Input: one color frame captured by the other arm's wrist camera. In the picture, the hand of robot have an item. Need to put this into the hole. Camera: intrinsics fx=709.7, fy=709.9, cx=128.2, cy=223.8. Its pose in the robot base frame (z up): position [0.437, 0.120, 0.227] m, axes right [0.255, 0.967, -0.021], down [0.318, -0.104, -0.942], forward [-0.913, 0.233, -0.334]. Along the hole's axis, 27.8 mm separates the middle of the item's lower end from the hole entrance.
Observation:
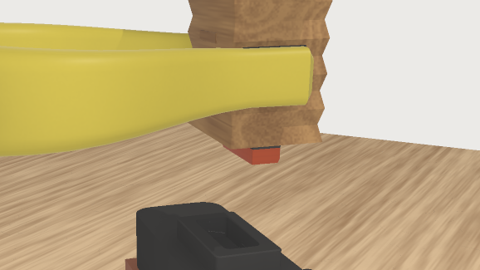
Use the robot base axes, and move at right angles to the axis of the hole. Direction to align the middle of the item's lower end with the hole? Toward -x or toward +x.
-x
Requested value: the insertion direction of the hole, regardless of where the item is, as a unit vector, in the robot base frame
[0.00, 0.00, -1.00]
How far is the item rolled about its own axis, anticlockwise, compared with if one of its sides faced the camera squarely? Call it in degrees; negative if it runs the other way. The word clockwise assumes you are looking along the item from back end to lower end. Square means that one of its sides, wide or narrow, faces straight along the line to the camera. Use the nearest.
22.8
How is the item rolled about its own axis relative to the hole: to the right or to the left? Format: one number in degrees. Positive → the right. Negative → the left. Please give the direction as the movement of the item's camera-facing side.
-1.5
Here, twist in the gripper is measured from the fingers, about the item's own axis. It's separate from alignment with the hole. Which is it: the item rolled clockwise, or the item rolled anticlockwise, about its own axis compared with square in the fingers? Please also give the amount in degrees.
anticlockwise, 3.1°
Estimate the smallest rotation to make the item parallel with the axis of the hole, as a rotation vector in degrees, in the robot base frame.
[0, 0, 0]
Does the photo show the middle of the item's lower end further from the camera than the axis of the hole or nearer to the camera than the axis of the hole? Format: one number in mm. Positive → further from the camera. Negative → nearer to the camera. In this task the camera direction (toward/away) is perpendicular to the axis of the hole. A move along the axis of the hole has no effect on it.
-2.5
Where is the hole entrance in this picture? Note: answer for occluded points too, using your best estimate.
(226,232)
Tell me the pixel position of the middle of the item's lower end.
(249,154)
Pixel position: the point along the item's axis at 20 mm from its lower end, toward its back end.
(251,91)
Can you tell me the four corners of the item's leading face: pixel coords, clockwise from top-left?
(222,146), (246,144), (278,162), (252,164)
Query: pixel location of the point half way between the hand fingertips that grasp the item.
(276,64)
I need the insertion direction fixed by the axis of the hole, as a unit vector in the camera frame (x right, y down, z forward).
[0.02, 0.94, 0.33]
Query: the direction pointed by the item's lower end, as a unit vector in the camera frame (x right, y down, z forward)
[0.02, 0.94, 0.33]
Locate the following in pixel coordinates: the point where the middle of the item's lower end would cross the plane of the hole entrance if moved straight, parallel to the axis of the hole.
(246,235)
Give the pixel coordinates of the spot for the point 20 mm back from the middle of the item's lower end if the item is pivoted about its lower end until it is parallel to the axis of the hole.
(251,91)
